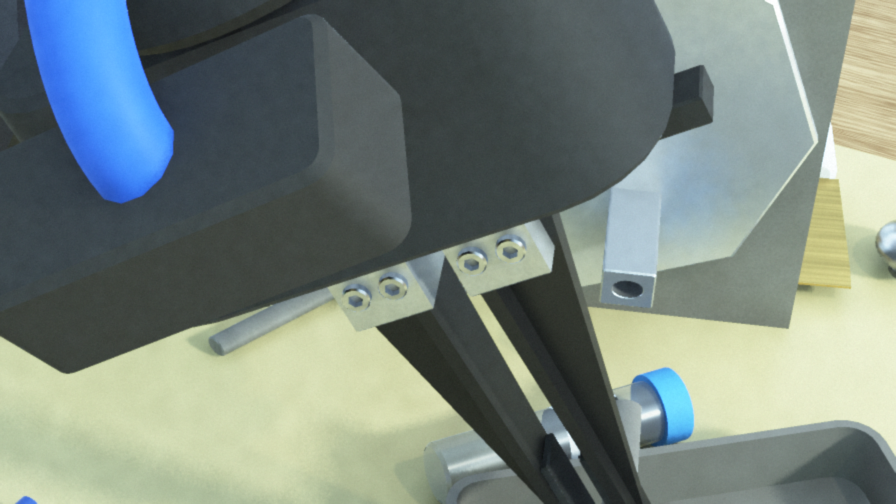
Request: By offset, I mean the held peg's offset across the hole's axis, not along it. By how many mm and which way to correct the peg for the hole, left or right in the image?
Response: 1.9 mm left
